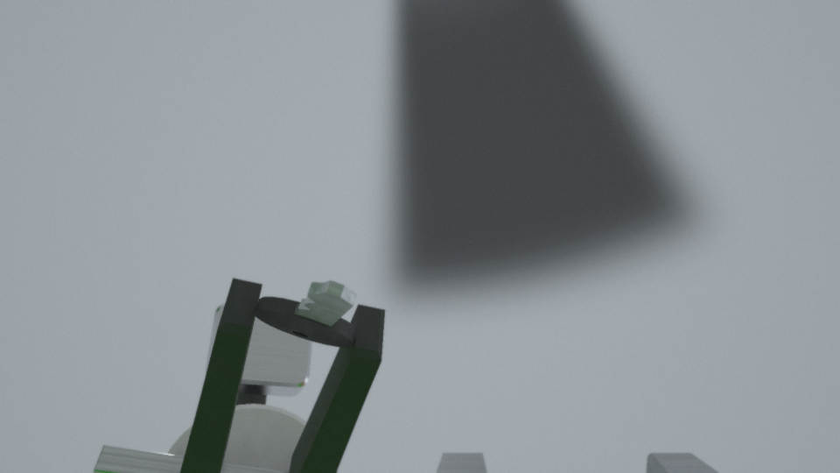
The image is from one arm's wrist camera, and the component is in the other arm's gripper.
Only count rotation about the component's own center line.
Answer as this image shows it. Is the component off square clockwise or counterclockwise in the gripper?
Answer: Clockwise

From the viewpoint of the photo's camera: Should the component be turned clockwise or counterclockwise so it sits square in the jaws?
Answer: Counterclockwise

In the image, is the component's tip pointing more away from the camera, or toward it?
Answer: Toward

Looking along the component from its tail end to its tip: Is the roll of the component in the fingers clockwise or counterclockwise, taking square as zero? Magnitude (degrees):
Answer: 8 degrees counterclockwise

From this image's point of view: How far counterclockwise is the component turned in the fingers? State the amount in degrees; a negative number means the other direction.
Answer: -8
